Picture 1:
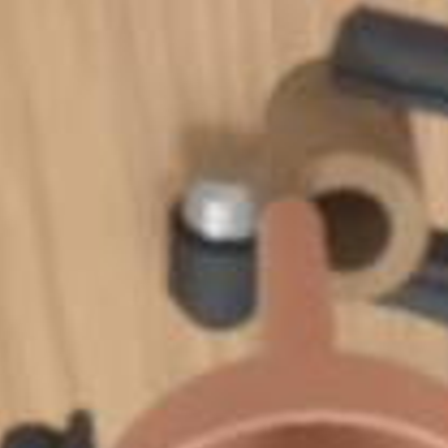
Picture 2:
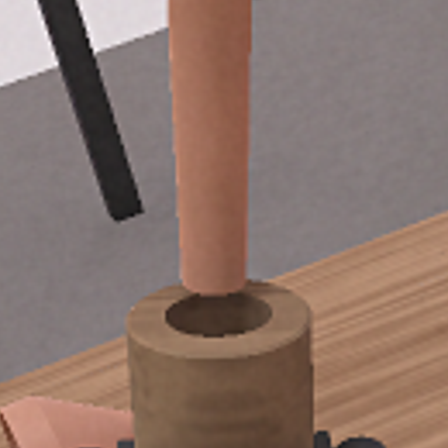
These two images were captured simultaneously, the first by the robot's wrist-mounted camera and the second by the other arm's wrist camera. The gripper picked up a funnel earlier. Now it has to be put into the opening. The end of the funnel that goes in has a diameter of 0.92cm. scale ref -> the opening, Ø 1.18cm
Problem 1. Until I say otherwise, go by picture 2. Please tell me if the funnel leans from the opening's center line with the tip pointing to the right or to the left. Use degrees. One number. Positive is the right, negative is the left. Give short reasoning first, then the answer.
Tip at (214, 281)
20 mm back along its center line: (211, 108)
If it were straight, that would be at (207, 107)
The difference has a component of 4.0 px to the right
At about 9.43 px/mm, that's 4.0 / 9.43 = 0.4 mm
Its tail end leans asin(0.4 / 20) = 1° that way, so its tip points to the left
Answer: -1
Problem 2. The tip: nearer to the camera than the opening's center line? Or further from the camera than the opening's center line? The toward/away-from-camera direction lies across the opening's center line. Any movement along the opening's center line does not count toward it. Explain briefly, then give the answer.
Picture 2: tip at (214, 281), opening at (218, 313)
Picture 1: tip at (289, 224), opening at (344, 230)
Let g be the gap along the axis, d the offset away from picture 2's camera, and s the offset to the right in picture 2
s ≈ -0.3 mm
In picture 2 it looks 3.7 mm out along the axis: 0.91 g + 0.42 d = 3.7
In picture 1 it looks -6.5 mm across the axis (right is positive): -0.95 d + 0.32 s = -6.5
Solving: g = 1.0 mm, d = 6.7 mm
Answer: further
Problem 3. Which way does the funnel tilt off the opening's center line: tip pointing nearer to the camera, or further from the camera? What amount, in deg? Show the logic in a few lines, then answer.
If it were straight, the funnel would be seen about 67° from end-on
It's seen about 66° from end-on
Its tail end leans 67 - 66 = 1° nearer to the camera, so its tip points further from the camera
Answer: 1 deg further
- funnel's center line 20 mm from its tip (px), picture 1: (294, 301)
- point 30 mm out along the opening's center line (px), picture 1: (353, 354)
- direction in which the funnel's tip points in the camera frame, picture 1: [-0.03, -0.50, 0.86]
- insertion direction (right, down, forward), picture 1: [-0.01, -0.52, 0.85]
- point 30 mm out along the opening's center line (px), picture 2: (207, 37)
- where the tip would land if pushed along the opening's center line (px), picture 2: (214, 289)
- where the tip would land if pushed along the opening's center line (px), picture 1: (289, 221)
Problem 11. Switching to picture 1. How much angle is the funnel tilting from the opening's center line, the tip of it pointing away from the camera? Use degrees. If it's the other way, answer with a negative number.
1
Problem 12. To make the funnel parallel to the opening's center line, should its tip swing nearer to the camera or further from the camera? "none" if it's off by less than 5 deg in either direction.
none
